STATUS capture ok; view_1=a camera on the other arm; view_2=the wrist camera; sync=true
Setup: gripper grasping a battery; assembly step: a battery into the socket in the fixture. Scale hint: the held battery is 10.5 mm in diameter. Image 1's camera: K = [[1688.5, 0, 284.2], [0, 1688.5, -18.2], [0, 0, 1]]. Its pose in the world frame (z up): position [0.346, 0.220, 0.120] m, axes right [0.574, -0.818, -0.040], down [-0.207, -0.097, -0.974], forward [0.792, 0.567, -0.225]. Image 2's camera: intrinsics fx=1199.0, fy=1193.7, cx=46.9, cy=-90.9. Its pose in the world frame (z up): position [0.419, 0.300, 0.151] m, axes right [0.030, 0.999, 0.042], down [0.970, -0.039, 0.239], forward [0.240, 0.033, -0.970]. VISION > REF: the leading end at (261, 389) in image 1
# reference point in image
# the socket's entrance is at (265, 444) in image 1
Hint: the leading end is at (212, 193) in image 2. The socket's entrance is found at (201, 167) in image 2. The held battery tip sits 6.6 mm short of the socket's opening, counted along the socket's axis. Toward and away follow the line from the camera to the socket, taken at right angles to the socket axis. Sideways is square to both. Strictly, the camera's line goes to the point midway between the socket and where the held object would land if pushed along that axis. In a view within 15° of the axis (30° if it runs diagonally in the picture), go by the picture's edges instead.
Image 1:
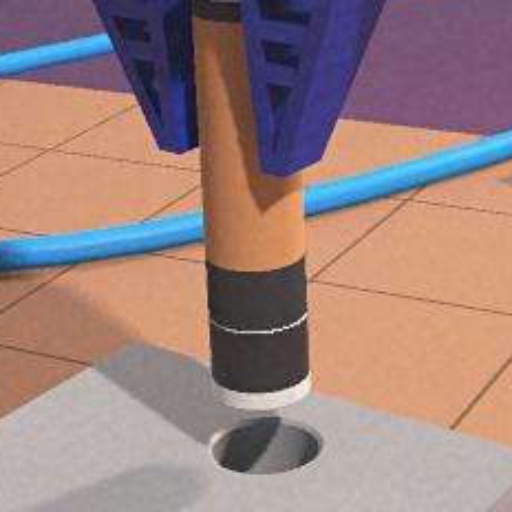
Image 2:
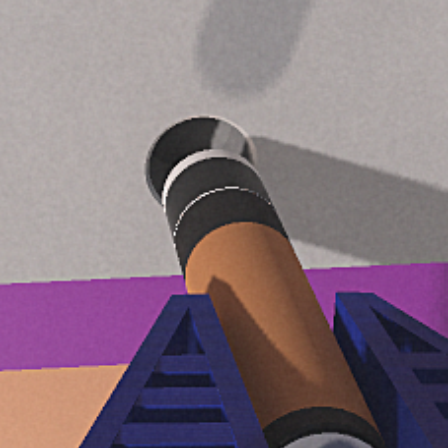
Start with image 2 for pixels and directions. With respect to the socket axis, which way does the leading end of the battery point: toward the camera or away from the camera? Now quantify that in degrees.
0 degrees
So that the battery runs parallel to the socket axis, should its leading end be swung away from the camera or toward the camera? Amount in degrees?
0 degrees
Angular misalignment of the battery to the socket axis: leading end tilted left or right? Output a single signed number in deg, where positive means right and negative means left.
0
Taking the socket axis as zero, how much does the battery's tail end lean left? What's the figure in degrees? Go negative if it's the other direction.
0
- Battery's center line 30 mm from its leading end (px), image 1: (249, 121)
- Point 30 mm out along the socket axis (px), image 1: (253, 181)
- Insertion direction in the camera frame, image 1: [0.04, 0.97, 0.22]
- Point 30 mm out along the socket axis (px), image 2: (260, 324)
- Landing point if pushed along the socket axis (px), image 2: (201, 166)
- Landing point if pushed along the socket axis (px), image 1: (264, 445)
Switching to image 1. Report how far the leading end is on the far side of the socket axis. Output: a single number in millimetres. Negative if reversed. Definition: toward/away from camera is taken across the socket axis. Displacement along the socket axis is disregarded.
0
